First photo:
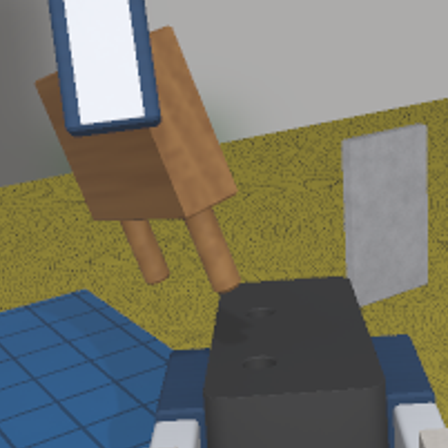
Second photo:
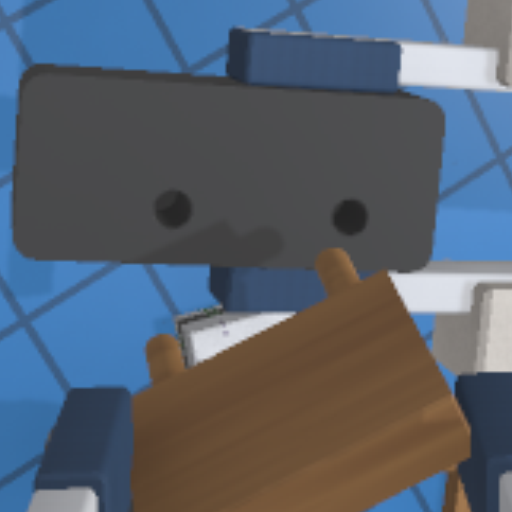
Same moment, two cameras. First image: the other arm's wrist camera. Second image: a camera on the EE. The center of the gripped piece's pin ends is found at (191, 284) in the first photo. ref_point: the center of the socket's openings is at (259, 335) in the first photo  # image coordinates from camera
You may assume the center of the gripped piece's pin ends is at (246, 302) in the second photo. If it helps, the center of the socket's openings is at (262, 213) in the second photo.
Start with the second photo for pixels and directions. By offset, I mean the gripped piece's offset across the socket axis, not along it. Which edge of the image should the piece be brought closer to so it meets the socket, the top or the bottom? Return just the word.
top
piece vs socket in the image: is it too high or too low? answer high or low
low
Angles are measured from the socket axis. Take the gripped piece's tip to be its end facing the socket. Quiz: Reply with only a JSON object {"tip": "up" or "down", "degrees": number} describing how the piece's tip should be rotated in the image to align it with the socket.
{"tip": "down", "degrees": 17.4}
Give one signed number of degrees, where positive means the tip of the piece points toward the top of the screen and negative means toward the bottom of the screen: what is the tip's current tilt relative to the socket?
17.4
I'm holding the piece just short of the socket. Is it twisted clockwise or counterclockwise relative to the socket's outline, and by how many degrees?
Counterclockwise, 33.1 degrees.
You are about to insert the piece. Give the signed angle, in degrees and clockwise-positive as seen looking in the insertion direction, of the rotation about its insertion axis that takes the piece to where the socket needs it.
+33.1°
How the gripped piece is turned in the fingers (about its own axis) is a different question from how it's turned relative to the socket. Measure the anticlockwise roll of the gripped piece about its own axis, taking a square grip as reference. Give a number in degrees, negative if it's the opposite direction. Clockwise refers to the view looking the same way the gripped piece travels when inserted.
22.5
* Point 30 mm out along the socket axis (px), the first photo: (246, 148)
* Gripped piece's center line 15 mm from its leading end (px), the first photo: (156, 199)
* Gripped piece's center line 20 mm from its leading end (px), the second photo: (277, 393)
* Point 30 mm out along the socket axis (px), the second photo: (315, 264)
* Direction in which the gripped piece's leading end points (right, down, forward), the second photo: [-0.22, -0.43, 0.88]
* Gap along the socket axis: 8.3 mm
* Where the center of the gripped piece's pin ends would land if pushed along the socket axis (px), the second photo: (234, 287)
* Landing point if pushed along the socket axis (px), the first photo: (195, 334)
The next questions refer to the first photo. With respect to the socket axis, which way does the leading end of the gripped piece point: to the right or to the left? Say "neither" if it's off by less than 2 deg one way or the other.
Right
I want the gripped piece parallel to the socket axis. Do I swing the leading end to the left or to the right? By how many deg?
17.4 deg left
